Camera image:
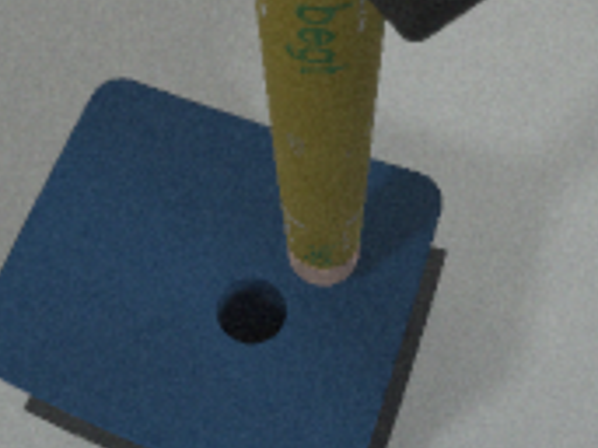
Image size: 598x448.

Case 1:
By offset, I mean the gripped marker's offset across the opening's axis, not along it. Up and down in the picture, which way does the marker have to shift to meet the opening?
Down

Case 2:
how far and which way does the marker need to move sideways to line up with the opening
13.0 mm left
